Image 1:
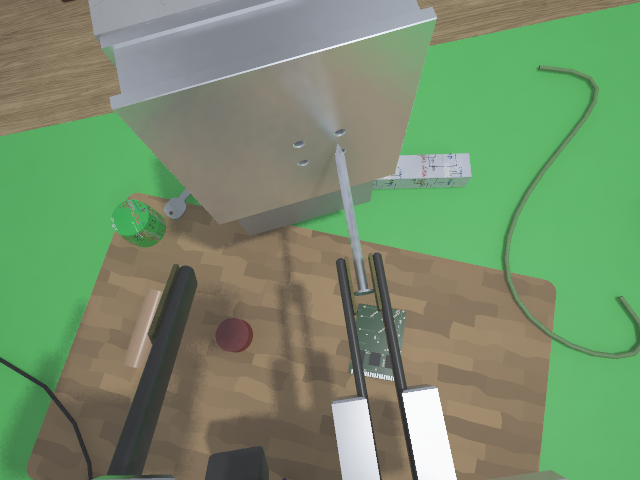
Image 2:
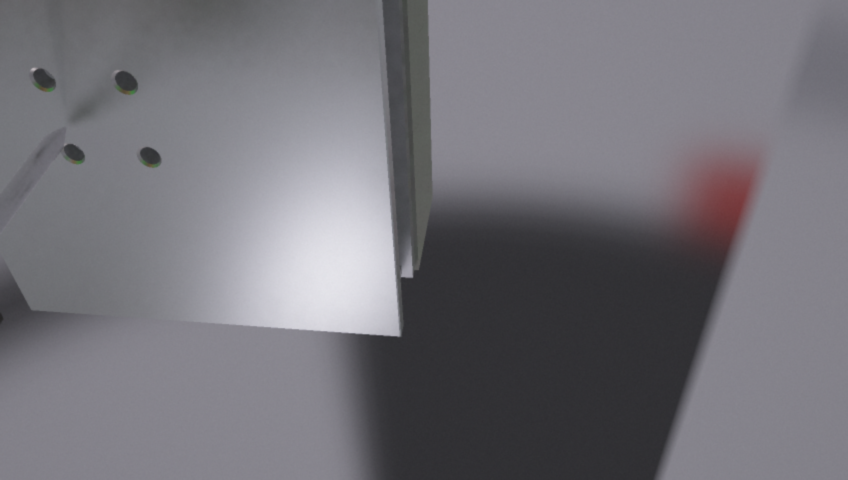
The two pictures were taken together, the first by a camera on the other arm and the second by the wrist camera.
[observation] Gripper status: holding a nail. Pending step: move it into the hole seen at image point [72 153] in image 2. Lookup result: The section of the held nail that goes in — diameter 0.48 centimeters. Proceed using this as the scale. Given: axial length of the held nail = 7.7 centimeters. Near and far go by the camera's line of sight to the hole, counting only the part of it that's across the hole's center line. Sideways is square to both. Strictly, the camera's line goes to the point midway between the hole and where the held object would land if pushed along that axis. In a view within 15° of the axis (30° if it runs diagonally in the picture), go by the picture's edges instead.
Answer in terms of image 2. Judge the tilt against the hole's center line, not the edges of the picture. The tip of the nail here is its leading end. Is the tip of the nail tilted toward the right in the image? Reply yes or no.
no
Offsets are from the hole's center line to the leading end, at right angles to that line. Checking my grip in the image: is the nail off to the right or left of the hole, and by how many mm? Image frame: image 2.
Left, 5.4 mm
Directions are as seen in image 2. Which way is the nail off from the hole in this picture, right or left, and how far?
Left, 5.4 mm
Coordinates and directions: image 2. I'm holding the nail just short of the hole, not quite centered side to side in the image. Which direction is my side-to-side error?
Leftward.
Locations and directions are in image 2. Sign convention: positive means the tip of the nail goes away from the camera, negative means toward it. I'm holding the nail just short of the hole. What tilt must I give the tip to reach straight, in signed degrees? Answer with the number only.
-6
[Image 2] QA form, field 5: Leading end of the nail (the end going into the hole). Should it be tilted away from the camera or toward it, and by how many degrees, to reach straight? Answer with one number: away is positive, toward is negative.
-6°
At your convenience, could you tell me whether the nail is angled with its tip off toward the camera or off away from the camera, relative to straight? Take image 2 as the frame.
Away
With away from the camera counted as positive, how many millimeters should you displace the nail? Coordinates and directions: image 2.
6.7 mm
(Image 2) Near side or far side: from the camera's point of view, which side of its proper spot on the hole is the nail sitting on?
Near side
